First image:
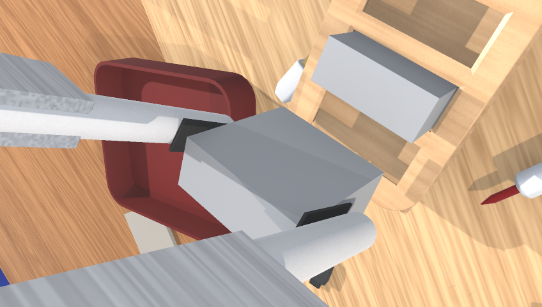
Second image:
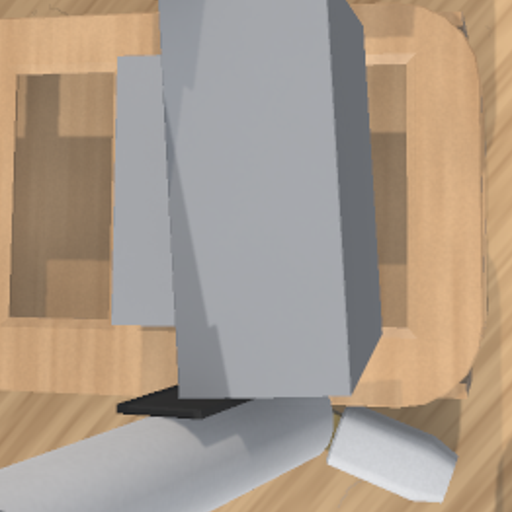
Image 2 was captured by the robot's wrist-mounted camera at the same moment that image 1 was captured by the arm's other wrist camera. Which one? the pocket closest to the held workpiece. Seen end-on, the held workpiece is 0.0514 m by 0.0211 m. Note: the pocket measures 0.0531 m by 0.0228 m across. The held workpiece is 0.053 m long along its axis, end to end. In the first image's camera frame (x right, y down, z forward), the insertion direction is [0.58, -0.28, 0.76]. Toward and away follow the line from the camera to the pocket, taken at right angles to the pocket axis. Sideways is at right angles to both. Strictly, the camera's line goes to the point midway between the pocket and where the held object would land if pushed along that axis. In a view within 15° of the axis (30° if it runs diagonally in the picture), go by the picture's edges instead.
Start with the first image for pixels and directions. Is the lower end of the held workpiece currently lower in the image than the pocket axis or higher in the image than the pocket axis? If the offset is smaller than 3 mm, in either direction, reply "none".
none
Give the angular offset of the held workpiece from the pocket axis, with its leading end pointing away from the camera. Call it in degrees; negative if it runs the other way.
-4
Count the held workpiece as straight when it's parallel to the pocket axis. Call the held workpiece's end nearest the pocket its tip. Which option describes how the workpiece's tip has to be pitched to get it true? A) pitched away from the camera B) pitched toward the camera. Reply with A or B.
A
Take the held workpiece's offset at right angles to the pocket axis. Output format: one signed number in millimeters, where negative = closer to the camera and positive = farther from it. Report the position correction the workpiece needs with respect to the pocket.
1
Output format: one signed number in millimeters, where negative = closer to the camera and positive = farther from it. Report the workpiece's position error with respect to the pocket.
-1
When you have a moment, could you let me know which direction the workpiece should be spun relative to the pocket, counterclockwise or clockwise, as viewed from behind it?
Clockwise
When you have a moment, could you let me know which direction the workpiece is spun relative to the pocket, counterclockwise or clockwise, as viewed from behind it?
Counterclockwise
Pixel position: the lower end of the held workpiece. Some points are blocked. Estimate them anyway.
(322, 157)
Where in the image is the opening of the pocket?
(360, 136)
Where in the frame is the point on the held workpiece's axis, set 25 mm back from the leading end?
(285, 176)
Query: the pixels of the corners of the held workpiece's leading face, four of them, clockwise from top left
(283, 106), (384, 172), (363, 213), (270, 146)
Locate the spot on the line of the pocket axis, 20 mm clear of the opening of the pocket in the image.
(341, 147)
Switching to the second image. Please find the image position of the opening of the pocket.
(349, 194)
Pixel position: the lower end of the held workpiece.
(310, 182)
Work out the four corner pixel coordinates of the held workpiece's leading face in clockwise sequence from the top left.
(240, 36), (363, 26), (382, 333), (257, 336)
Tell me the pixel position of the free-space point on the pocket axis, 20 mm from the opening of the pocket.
(334, 189)
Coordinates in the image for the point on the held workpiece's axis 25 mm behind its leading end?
(287, 183)
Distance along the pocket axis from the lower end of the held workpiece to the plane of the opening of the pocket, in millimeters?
39 mm
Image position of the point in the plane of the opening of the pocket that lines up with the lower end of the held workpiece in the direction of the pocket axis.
(344, 192)
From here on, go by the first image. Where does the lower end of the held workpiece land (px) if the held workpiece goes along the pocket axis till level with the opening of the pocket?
(361, 135)
